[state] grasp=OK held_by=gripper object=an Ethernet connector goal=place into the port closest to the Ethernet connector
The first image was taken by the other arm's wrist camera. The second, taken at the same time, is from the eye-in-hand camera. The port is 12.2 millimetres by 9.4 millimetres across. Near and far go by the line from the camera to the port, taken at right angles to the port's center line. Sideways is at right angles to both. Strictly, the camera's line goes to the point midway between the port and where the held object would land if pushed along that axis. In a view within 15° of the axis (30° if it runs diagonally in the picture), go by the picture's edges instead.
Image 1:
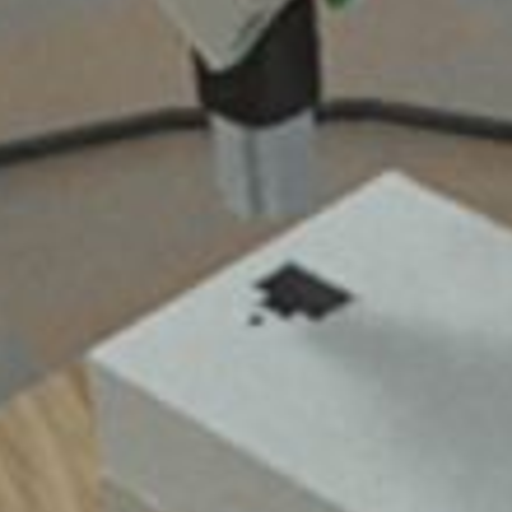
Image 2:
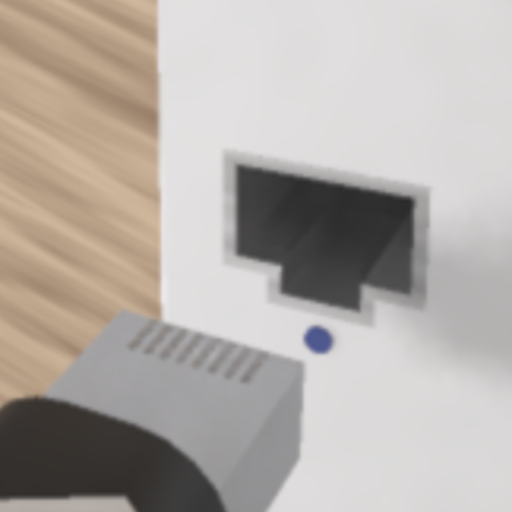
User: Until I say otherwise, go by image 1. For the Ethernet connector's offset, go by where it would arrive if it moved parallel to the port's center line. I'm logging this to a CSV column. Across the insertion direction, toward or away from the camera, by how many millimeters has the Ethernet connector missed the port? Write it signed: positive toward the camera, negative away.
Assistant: 0.9
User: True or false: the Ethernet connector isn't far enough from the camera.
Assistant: True
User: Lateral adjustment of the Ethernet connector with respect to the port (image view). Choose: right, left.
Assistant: Right
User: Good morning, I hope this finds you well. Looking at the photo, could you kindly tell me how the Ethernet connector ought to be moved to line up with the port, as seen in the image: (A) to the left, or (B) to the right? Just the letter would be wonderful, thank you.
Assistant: B
